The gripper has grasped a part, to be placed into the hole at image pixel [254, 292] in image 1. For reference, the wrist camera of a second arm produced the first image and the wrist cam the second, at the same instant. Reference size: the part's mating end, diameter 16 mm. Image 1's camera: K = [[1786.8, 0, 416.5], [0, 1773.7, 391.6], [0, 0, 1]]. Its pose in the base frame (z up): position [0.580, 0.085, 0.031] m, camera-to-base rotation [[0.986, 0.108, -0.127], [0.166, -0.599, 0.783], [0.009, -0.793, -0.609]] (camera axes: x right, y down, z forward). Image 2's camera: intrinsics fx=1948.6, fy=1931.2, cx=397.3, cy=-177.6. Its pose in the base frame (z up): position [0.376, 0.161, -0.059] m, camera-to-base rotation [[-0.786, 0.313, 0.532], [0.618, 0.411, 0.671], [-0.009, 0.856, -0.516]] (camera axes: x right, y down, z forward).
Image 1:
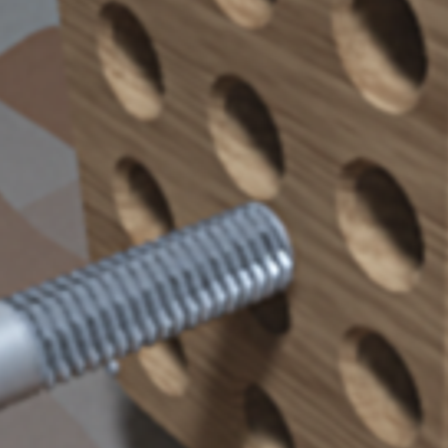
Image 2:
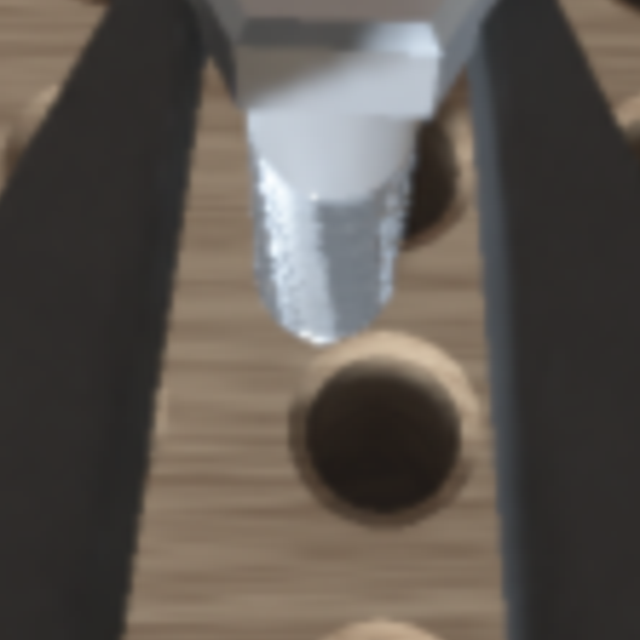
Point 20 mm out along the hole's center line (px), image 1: [155, 335]
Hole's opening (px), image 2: [387, 166]
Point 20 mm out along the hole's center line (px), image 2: [394, 100]
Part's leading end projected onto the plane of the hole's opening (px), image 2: [325, 278]
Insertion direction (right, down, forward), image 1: [0.77, -0.38, 0.51]
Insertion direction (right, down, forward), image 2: [-0.04, 0.52, 0.86]
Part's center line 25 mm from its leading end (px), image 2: [328, 200]
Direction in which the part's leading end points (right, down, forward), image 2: [-0.05, 0.51, 0.86]
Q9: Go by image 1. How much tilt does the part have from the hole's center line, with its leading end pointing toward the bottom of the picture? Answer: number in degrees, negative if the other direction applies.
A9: 0.5
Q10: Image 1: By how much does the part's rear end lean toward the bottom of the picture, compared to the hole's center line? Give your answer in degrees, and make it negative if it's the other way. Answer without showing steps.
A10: -0.5
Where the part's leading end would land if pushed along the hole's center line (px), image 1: [275, 242]
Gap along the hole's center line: 1.5 mm
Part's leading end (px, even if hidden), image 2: [325, 274]
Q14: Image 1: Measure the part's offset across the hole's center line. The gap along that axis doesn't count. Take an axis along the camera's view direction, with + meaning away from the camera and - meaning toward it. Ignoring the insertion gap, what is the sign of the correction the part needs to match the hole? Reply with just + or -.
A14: +
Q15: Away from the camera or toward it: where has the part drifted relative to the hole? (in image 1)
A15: Toward it
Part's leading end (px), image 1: [267, 245]
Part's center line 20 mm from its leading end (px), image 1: [165, 287]
